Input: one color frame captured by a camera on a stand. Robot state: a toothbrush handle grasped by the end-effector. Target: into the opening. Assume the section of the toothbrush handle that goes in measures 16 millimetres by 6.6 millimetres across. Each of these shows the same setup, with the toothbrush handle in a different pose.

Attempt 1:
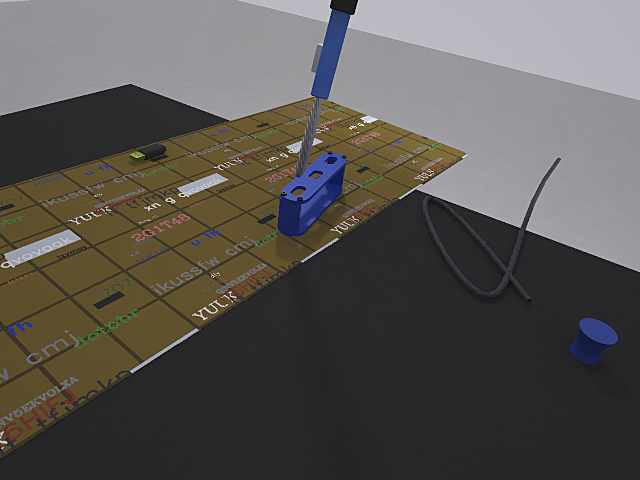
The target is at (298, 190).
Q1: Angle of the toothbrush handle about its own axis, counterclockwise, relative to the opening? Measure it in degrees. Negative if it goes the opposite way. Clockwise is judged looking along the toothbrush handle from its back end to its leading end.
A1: 3
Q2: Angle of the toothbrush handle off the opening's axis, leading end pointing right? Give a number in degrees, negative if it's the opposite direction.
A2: -8
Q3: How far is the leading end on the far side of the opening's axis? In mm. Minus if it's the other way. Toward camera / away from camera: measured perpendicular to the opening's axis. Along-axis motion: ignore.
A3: -3.5
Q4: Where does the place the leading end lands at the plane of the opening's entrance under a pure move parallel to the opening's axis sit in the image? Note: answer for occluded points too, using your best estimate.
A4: (297, 192)

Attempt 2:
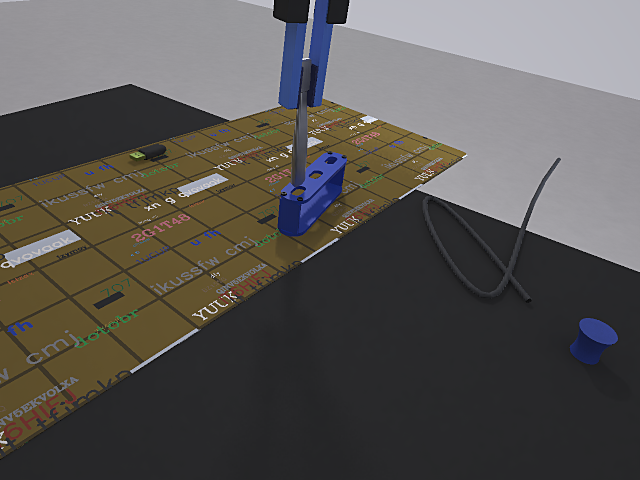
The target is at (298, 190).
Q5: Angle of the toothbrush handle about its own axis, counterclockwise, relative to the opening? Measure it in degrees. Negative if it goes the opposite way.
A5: -20
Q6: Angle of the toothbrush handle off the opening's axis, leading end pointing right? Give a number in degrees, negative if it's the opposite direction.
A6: 2
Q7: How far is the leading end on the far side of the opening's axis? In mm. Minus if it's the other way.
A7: 2.4
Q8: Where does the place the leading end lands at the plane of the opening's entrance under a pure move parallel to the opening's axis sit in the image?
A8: (297, 189)

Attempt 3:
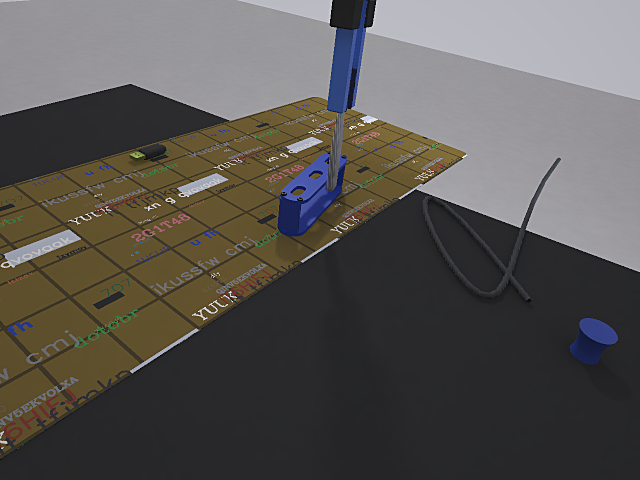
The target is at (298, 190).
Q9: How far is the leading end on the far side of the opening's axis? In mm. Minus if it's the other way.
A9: 6.2
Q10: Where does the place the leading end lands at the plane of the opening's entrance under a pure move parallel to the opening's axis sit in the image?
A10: (330, 191)

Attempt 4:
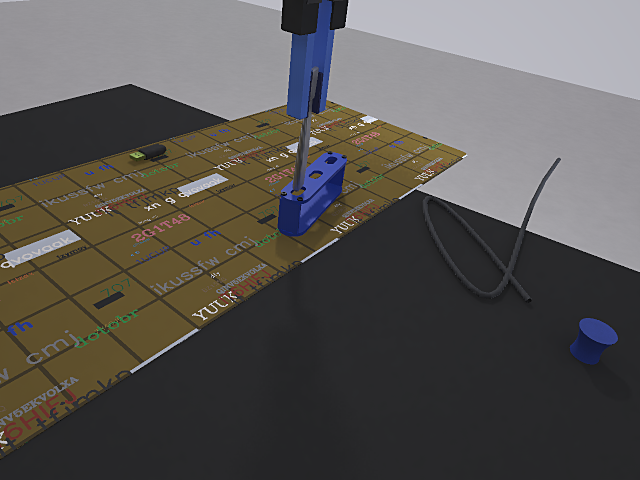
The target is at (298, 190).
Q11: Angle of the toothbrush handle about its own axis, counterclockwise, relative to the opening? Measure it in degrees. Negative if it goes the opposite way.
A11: 1
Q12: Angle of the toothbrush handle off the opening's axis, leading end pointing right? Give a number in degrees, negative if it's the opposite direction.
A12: -1
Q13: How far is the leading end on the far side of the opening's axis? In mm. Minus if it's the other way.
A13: 1.7
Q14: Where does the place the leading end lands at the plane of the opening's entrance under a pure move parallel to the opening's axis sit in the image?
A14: (297, 189)

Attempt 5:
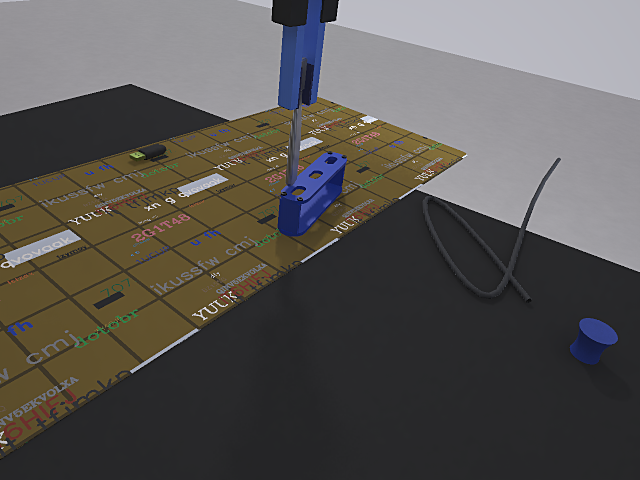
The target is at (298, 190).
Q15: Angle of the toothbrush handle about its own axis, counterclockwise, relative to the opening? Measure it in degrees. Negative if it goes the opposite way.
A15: 0
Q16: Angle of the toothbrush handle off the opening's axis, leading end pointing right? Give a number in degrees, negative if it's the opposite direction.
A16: 0
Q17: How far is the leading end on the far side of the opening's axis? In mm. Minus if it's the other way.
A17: 6.2
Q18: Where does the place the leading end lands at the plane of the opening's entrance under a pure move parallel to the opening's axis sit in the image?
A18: (290, 186)

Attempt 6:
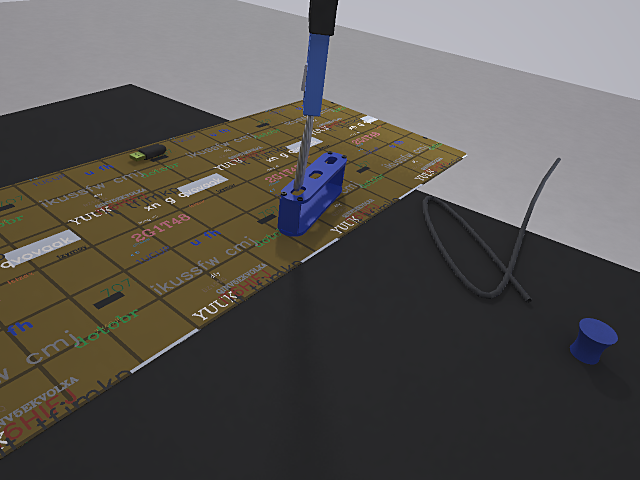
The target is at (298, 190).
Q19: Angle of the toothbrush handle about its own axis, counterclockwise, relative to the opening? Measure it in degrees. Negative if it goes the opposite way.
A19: 10
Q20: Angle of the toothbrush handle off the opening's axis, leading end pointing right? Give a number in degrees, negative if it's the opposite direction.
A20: -4
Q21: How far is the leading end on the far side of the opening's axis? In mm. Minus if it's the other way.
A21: 1.6
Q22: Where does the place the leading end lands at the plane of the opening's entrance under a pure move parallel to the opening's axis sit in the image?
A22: (297, 189)

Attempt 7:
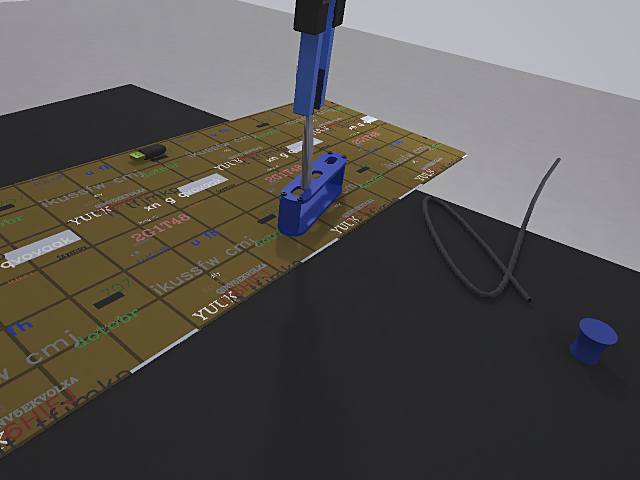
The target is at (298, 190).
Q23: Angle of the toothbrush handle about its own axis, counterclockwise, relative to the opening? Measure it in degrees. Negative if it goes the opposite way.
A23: 3
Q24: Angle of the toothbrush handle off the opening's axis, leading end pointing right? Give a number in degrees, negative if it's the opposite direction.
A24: 3
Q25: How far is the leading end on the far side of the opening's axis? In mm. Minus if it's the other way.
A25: 4.1
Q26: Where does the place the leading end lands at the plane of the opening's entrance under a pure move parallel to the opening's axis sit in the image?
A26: (305, 189)

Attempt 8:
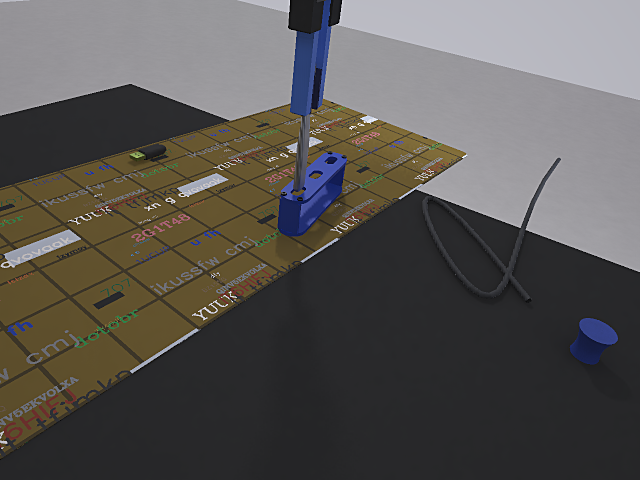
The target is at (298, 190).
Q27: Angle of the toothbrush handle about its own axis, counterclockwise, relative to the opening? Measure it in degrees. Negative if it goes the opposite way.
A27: 0
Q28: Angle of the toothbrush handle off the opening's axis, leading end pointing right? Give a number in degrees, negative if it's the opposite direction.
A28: 0
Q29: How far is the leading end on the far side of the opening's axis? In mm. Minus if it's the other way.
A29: 0.0
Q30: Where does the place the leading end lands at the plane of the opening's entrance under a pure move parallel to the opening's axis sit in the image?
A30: (298, 190)
